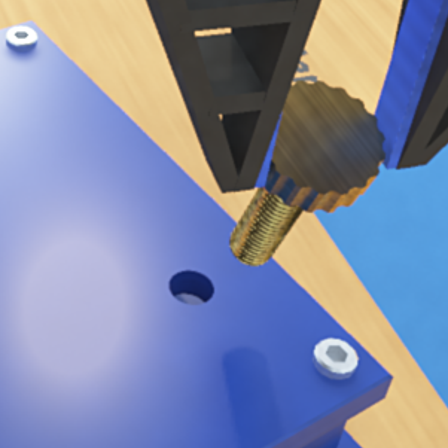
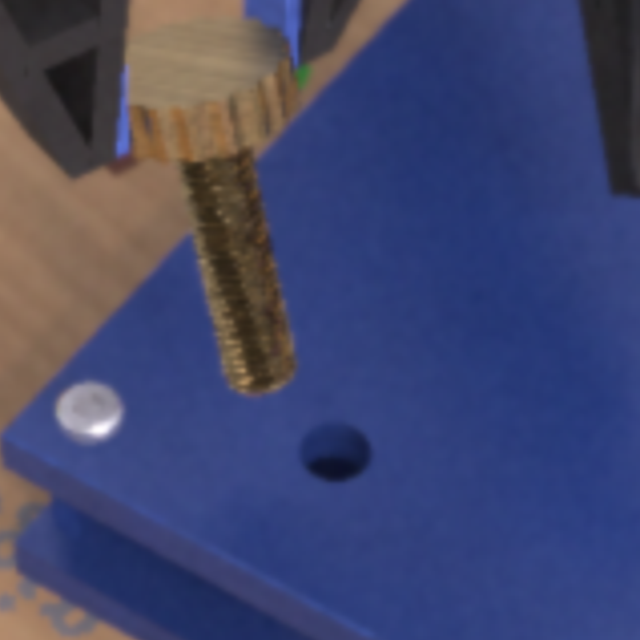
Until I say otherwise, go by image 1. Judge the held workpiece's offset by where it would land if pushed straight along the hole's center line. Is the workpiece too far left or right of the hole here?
right
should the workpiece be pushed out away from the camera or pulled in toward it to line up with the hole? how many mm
pushed out away from the camera, 0.8 mm
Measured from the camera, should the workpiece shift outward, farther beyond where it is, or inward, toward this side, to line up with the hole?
Outward
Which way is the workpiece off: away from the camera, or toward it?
toward
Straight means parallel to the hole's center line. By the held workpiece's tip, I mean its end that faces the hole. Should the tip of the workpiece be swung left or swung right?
It should be swung right.
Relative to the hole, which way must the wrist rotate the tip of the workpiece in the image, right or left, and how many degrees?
Right, 9 degrees
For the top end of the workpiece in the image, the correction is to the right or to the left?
left
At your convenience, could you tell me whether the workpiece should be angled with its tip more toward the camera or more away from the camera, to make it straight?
Toward
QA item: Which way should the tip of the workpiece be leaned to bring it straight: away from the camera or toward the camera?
The tip should be leaned 17° toward the camera.
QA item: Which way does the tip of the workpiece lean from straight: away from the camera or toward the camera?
The tip leans 17° away from the camera.
